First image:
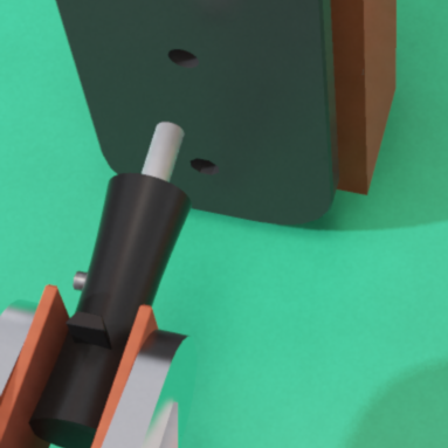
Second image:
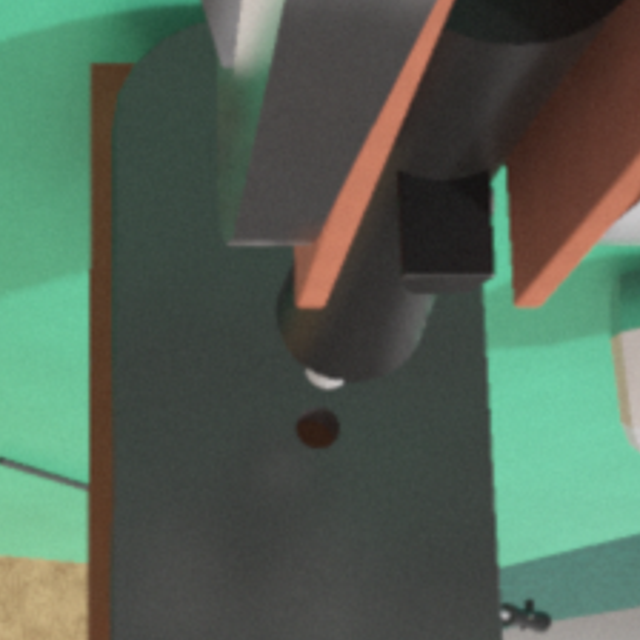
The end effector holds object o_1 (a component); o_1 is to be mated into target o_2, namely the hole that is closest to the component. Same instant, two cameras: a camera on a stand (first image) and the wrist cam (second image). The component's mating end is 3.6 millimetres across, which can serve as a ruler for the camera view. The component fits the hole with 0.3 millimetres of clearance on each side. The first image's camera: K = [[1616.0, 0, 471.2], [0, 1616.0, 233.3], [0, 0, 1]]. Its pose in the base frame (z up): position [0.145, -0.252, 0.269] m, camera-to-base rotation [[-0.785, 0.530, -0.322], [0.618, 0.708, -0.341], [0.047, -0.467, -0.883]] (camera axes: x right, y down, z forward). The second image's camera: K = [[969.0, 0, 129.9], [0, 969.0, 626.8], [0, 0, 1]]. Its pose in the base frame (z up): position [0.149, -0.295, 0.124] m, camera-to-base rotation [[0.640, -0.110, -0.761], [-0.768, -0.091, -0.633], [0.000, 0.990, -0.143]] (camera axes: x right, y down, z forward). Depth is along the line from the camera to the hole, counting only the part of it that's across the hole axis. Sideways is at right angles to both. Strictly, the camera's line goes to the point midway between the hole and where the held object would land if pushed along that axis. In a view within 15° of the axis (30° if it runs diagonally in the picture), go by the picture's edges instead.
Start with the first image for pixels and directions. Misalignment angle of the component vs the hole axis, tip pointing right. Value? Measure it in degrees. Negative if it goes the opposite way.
-1
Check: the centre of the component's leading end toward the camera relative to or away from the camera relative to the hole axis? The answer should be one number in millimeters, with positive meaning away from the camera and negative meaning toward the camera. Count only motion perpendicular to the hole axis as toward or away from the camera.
1.2
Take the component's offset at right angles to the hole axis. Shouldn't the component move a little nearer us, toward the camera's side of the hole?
Yes
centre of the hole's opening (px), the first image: (183, 58)
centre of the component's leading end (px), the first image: (170, 129)
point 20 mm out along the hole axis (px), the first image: (138, 189)
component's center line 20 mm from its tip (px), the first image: (127, 266)
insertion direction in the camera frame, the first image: [0.20, -0.86, 0.47]
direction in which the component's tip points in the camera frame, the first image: [0.18, -0.87, 0.47]
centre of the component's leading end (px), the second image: (327, 368)
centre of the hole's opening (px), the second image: (318, 427)
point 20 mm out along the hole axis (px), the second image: (368, 330)
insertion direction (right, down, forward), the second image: [0.01, 0.14, 0.99]
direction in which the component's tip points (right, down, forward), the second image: [0.03, 0.14, 0.99]
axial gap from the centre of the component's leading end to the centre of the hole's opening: 9.8 mm
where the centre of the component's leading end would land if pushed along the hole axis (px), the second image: (307, 411)
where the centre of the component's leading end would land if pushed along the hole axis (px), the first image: (191, 66)
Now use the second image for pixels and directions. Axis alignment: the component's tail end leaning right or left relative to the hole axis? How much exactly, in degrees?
1° left
